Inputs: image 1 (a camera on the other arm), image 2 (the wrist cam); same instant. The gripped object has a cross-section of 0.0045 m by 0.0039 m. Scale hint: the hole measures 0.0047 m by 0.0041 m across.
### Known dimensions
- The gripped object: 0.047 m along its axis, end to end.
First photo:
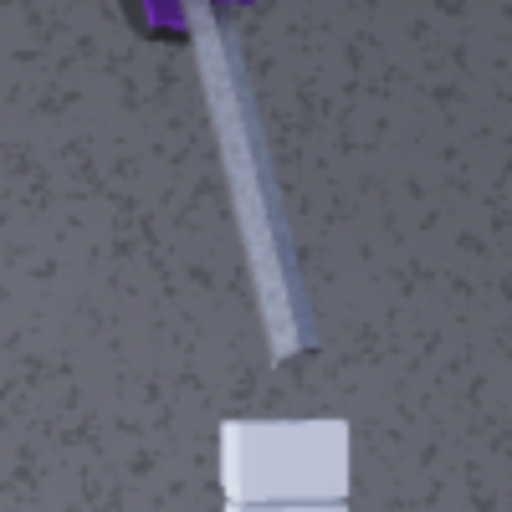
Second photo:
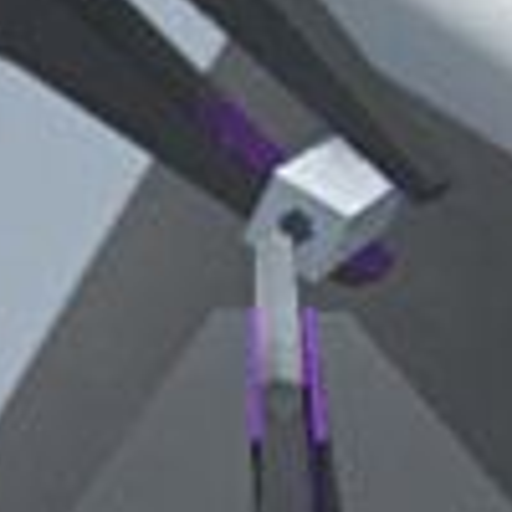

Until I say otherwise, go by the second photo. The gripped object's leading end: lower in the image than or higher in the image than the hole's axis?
Lower
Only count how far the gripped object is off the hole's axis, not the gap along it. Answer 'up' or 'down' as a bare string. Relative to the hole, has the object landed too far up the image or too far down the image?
down
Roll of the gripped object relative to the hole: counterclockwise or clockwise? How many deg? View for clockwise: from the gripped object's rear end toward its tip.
Can't tell exactly from this view: somewhere between 13° clockwise and 19° counterclockwise. A closer look or another angle would help.
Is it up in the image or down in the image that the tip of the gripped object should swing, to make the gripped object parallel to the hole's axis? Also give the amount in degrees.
Down, 1°
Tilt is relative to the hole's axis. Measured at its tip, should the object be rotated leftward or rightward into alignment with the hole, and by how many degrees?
Rightward, 21°
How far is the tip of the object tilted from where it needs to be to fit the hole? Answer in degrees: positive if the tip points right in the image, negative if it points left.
-21°
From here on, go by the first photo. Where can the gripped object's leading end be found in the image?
(296, 359)
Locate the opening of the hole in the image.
(282, 421)
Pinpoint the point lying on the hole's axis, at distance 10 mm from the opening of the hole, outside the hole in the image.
(279, 303)
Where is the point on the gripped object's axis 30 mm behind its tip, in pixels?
(219, 59)
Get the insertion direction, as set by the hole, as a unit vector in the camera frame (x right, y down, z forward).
[0.03, 0.99, 0.12]
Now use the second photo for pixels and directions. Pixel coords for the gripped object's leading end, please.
(274, 248)
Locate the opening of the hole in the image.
(296, 227)
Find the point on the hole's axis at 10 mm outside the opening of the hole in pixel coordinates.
(264, 249)
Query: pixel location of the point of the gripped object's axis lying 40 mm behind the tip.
(280, 373)
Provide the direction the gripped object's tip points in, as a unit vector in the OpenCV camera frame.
[0.00, -0.34, 0.94]
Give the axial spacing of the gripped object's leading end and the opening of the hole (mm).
5 mm
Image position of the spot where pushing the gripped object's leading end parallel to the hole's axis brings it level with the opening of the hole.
(290, 237)
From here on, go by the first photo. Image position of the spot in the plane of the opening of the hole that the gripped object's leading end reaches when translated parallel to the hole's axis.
(298, 420)
